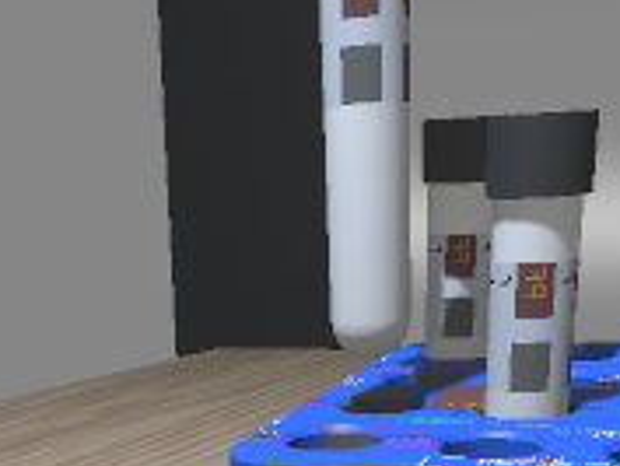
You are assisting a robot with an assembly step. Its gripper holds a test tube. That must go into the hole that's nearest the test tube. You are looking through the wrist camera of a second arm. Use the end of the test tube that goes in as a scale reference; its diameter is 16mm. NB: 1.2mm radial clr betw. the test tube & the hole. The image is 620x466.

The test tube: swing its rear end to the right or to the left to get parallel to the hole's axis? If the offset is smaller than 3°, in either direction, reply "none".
none
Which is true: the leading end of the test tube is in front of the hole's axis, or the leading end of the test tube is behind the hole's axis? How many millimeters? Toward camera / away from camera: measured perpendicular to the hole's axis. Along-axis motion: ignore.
Can't tell exactly from this view: somewhere between 9.0 mm in front and 5.0 mm behind. I'd look again from closer, or from another side.
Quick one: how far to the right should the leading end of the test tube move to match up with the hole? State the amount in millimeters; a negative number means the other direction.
2.3
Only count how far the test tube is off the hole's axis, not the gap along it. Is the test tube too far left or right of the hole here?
left
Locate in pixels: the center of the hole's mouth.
x=383, y=403
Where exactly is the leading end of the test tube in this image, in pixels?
x=371, y=358
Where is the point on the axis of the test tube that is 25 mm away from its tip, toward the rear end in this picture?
x=369, y=224
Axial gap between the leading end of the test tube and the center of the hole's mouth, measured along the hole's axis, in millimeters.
8.8 mm
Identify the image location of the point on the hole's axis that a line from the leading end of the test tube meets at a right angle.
x=383, y=358
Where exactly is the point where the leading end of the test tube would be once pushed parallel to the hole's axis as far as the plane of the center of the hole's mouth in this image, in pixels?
x=372, y=402
